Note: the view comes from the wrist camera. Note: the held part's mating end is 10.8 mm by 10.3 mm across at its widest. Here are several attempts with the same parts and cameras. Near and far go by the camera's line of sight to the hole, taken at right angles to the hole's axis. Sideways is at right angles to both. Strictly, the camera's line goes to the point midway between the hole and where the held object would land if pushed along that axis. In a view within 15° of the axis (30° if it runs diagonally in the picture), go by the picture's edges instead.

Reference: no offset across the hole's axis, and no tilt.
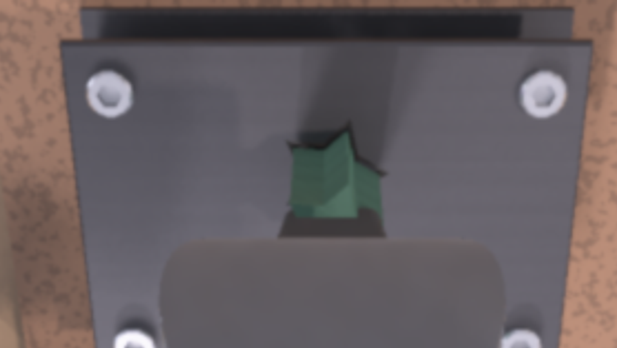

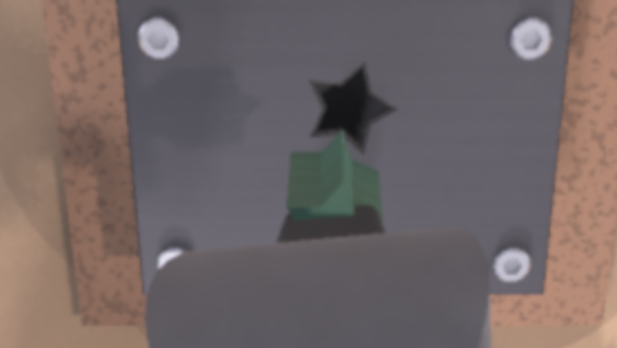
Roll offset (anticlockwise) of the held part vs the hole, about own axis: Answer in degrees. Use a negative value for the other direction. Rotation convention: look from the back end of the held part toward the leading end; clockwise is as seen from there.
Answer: 6
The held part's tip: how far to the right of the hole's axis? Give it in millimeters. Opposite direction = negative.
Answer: -2
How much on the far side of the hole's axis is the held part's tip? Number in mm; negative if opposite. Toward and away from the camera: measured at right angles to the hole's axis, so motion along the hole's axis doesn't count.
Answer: -1
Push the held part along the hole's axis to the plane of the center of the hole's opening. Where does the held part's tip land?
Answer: (331, 99)

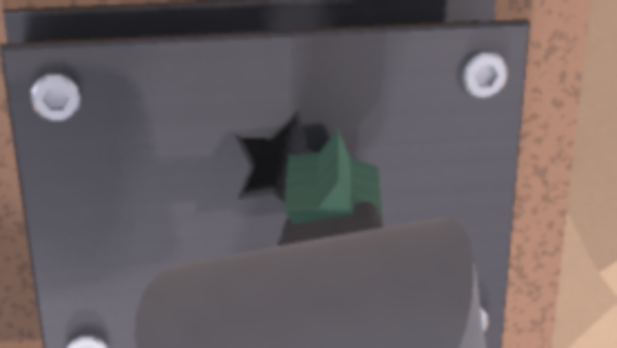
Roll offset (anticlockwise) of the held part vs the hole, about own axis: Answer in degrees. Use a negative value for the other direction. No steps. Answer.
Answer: 11
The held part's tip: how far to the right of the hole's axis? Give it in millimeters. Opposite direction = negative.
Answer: 5
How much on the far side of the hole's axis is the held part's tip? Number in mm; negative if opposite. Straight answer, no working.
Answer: 3
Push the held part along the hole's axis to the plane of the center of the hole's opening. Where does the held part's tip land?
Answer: (328, 167)

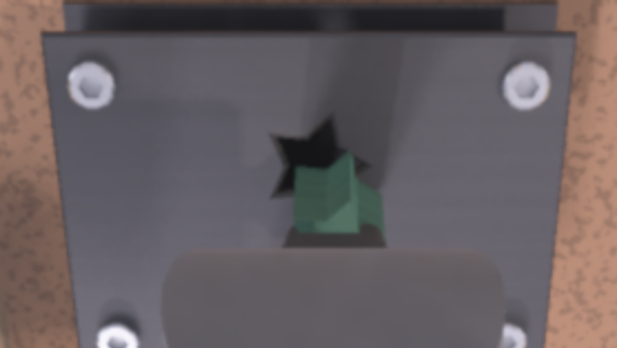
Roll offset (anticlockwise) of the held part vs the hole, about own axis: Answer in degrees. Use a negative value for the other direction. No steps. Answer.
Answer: 0
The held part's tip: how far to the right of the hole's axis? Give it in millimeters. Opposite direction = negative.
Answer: 2
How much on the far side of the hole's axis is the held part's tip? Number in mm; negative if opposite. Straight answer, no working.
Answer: 3
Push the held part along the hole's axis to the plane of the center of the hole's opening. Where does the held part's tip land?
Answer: (335, 192)

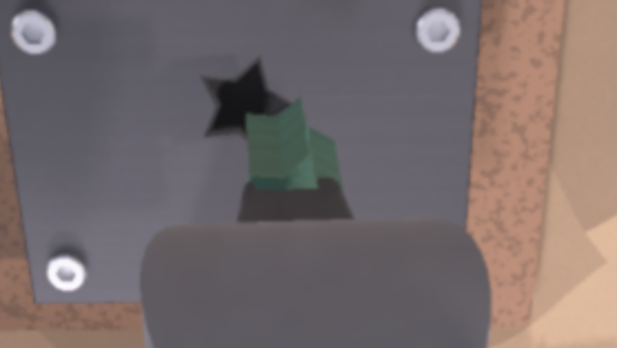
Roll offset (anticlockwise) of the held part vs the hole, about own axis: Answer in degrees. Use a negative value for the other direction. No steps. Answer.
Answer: 0
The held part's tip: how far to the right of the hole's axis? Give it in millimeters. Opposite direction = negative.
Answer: 5
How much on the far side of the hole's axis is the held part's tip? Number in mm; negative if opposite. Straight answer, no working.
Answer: -2
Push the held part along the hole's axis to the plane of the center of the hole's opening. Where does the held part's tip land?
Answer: (287, 91)

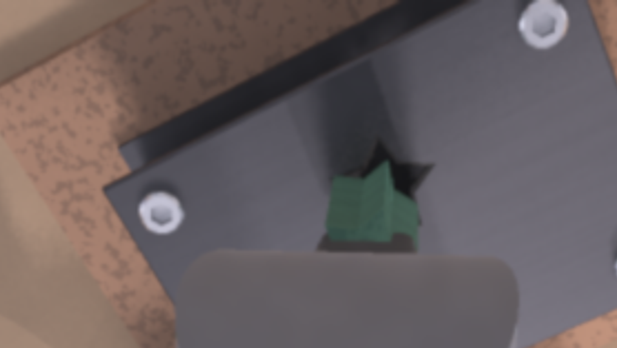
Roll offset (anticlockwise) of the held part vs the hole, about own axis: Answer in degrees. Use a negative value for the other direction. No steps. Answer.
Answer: -27
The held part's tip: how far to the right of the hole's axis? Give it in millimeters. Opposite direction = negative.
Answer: -2
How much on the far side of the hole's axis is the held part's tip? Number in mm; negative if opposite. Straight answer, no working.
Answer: 1
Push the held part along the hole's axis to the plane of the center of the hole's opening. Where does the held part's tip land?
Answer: (371, 197)
